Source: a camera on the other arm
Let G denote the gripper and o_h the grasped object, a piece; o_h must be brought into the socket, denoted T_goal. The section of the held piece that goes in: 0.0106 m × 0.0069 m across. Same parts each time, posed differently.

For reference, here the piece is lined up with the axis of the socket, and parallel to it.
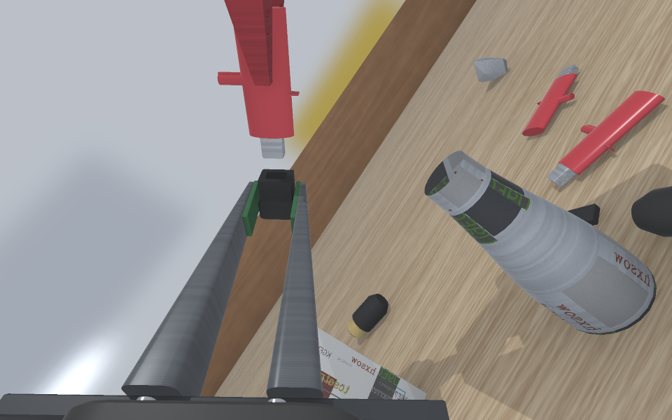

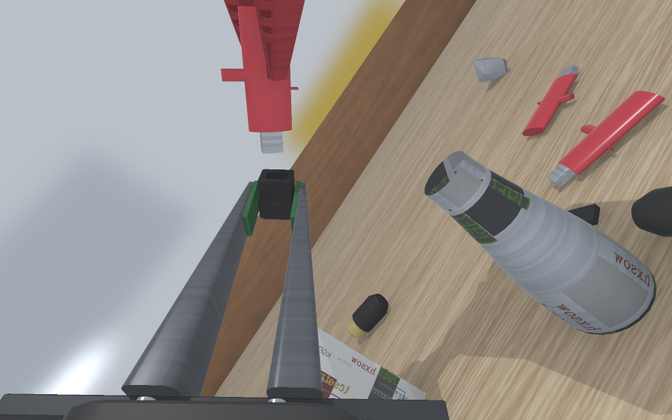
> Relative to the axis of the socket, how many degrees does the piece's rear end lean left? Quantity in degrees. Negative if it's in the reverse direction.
-3

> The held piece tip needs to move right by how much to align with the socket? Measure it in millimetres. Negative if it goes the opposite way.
+0.8

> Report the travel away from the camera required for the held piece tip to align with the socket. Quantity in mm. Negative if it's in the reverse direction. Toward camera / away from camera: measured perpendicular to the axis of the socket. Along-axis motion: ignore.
-6.5

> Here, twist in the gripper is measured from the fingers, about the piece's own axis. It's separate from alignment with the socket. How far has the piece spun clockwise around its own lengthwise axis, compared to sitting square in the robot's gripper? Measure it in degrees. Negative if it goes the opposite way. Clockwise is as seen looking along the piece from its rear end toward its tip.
+21
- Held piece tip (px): (272, 151)
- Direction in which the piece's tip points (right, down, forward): [-0.03, 0.89, 0.45]
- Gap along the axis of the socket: 10.7 mm

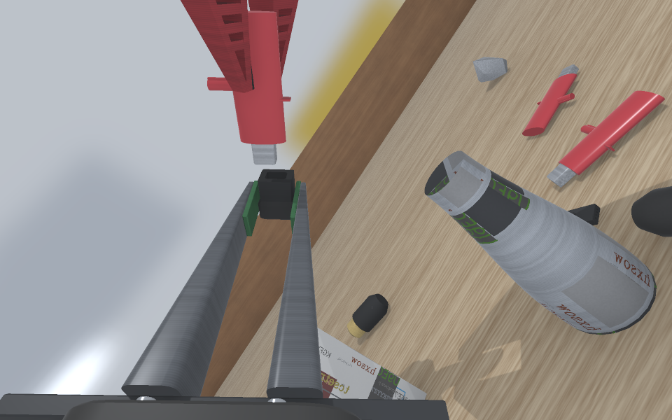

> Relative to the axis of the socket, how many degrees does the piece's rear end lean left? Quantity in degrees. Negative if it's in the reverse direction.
0

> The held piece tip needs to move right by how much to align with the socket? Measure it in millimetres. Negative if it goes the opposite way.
+4.3

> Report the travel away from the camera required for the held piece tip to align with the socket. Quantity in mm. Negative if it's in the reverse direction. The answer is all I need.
+3.4

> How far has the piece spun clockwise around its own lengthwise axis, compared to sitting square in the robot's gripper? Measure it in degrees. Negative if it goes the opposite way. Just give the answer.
-29
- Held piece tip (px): (265, 161)
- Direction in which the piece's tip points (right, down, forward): [-0.02, 0.82, 0.58]
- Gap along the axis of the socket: 10.1 mm

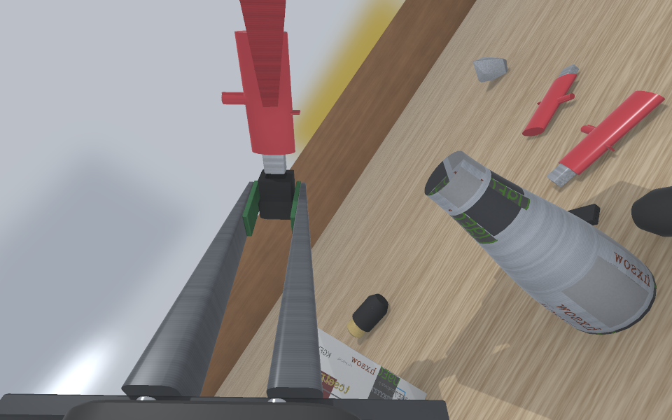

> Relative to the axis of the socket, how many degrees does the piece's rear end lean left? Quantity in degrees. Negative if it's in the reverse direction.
0

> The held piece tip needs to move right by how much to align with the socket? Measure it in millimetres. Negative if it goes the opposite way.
0.0

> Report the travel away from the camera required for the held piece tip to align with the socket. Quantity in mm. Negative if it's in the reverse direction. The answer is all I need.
0.0

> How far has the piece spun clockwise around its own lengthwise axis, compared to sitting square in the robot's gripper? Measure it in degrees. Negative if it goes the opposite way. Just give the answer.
+13
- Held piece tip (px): (275, 170)
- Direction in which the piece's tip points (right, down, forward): [-0.01, 0.82, 0.58]
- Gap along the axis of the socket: 2.8 mm

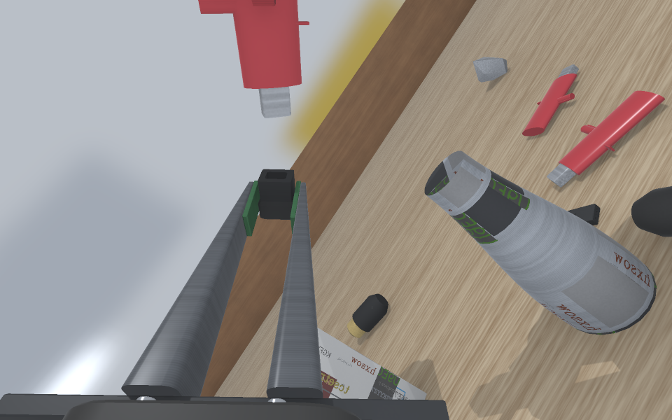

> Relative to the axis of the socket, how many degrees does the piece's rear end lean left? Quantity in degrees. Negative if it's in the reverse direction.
0

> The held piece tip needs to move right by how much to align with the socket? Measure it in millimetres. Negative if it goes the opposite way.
-2.8

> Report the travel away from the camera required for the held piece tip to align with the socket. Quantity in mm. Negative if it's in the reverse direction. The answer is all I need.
+25.5
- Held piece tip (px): (276, 114)
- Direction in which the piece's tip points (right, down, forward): [0.00, 0.84, 0.55]
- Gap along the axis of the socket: 40.8 mm

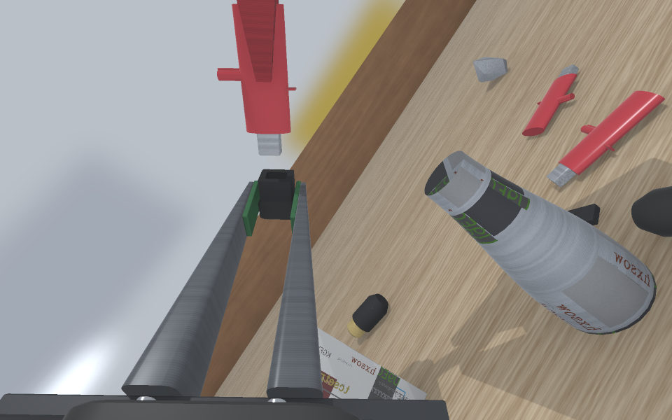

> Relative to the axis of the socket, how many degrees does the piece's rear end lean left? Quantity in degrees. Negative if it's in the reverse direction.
-1

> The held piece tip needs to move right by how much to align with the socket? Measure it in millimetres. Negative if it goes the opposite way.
+1.6

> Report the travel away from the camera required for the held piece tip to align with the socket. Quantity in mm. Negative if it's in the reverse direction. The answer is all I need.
-0.4

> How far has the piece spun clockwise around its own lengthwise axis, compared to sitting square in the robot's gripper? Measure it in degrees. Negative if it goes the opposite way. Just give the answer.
+8
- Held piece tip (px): (270, 153)
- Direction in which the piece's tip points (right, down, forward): [-0.01, 0.89, 0.45]
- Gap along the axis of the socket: 12.3 mm

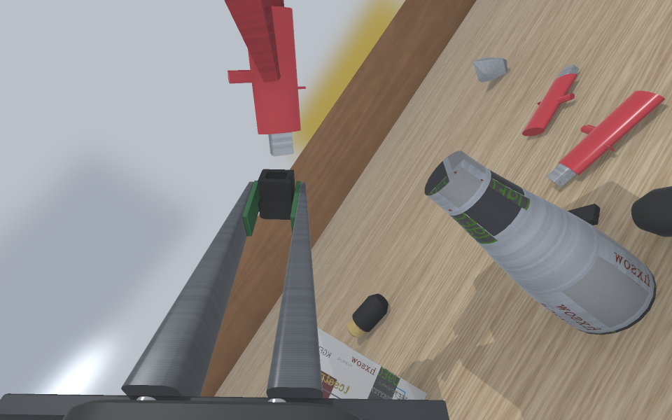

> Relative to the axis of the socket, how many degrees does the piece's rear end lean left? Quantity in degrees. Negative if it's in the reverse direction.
0

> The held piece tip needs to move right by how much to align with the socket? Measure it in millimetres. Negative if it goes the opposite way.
-4.0

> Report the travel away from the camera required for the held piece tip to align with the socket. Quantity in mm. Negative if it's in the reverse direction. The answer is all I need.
-0.3

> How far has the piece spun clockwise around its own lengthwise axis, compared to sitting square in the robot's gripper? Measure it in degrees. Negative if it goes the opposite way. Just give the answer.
-27
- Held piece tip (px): (282, 154)
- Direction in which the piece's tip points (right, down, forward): [0.03, 0.92, 0.38]
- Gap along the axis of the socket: 11.7 mm

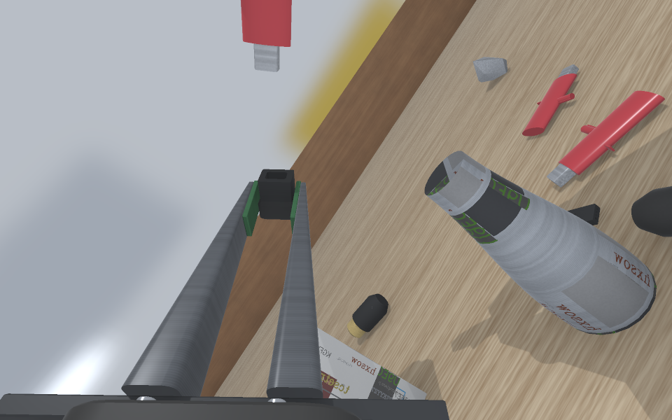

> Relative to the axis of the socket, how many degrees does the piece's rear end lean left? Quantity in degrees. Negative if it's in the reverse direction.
-5

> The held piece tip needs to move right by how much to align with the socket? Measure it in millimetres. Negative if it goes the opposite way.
-1.1

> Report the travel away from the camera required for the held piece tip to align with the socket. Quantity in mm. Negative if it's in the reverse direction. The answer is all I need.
-13.0
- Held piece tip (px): (267, 69)
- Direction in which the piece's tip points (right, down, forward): [-0.10, 0.83, 0.56]
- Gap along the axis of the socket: 49.1 mm
